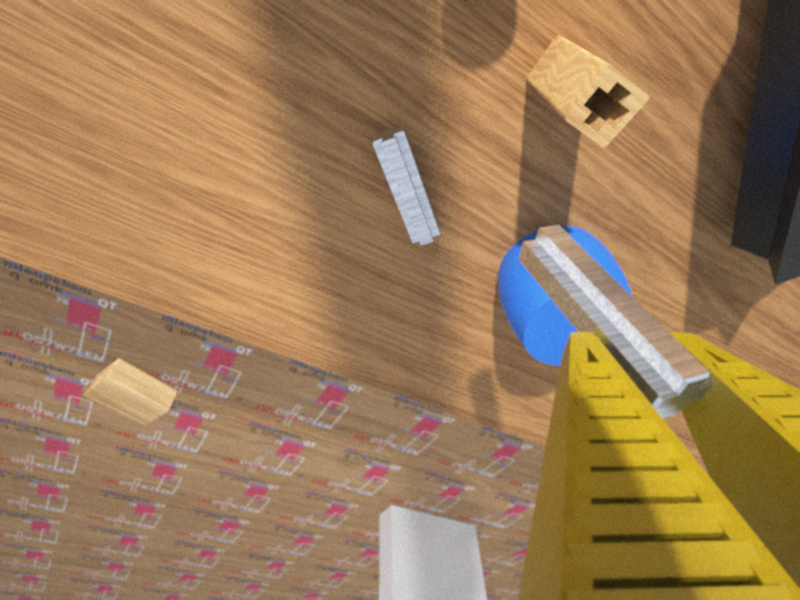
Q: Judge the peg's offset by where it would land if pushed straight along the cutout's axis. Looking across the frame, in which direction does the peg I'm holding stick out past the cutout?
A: To the left.
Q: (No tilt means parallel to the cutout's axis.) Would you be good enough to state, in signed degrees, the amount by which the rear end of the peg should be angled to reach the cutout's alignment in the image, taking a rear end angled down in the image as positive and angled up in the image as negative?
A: -3°
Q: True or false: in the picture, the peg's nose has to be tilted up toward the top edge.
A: False
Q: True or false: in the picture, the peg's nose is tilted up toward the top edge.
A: True
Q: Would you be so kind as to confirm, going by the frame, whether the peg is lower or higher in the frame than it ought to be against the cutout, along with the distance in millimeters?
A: Lower, 21.6 mm
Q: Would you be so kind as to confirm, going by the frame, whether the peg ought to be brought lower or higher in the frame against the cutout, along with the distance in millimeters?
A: Higher, 21.6 mm
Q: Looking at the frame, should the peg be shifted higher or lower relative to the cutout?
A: Higher
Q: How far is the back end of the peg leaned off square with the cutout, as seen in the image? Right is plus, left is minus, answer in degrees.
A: 16°
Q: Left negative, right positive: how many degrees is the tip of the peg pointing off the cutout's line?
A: -16°
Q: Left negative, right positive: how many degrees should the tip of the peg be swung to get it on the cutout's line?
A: 16°
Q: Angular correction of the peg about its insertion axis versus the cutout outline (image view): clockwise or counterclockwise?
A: clockwise
